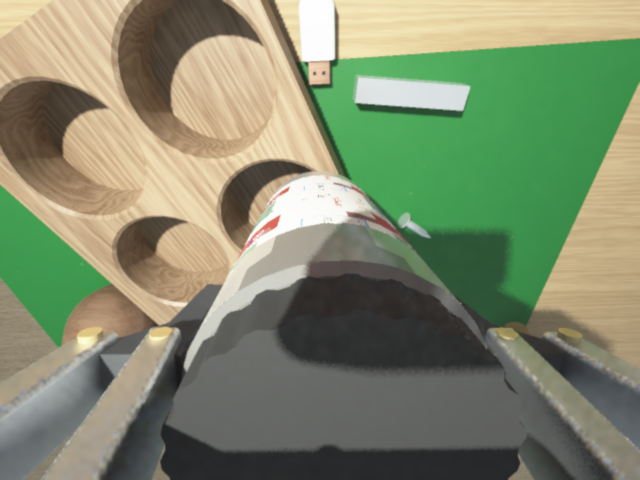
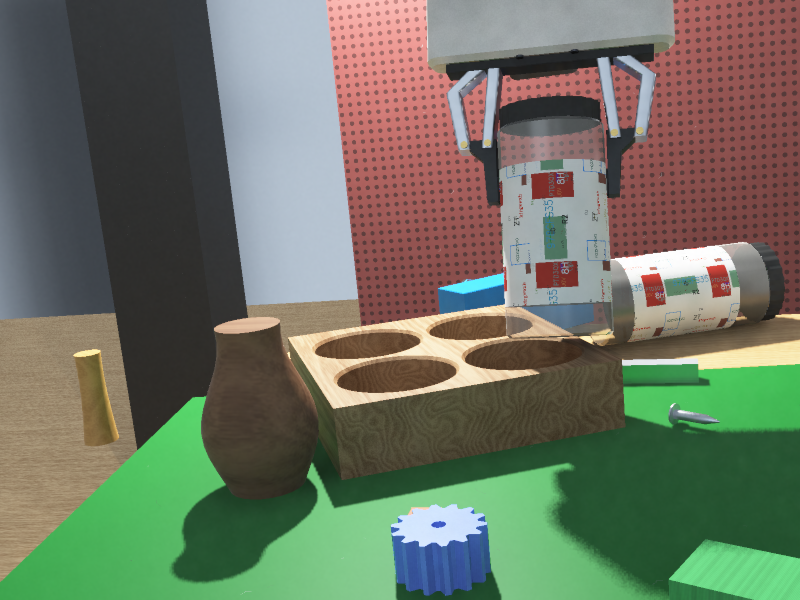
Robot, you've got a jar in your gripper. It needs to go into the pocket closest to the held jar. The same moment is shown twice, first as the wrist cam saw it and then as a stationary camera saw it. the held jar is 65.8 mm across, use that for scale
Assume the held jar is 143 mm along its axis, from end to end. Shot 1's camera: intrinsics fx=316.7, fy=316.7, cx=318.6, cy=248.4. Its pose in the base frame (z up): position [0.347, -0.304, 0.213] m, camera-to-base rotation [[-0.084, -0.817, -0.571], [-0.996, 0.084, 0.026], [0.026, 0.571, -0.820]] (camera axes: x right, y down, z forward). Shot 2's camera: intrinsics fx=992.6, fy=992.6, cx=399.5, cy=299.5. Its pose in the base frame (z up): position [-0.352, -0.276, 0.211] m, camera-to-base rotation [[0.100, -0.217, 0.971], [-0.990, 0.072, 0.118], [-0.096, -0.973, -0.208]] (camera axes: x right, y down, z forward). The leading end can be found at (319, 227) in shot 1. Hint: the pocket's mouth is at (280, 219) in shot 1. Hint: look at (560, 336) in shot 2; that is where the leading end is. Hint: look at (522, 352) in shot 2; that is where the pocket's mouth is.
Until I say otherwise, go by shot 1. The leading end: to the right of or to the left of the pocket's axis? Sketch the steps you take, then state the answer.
Leading end at (319, 227), pocket at (280, 219)
Gap along the axis ≈ 9.2 mm
Pushed straight in, it lands at (318, 219)
Its miss has a component of 38.3 px right
Scale that way ≈ 1.62 px/mm
Offset = 38.3 / 1.62 = 23.6 mm
=> Right
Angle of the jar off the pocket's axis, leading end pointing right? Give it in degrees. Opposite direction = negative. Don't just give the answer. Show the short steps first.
Leading end at (319, 227)
50 mm back along its center line: (322, 259)
If it were straight, that would be at (322, 282)
The difference has a component of 1.5 px left
At about 2.18 px/mm, that's 1.5 / 2.18 = 0.7 mm
Its tail end leans asin(0.7 / 50) = 1° that way, so its leading end points right
=> 1
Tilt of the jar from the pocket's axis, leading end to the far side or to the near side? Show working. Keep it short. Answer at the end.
Leading end at (319, 227)
50 mm back along its center line: (322, 259)
If it were straight, that would be at (322, 282)
The difference has a component of 20.8 px to the near side
At about 1.72 px/mm, that's 20.8 / 1.72 = 12.1 mm
Its tail end leans asin(12.1 / 50) = 14° that way, so its leading end points to the far side
=> Far side
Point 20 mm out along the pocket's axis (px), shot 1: (277, 237)
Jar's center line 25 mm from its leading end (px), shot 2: (558, 296)
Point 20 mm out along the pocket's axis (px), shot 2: (520, 321)
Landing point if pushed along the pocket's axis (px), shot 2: (560, 350)
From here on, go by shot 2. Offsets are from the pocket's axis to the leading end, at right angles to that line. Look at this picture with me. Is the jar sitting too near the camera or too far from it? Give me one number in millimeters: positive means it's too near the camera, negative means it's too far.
+1.7 mm
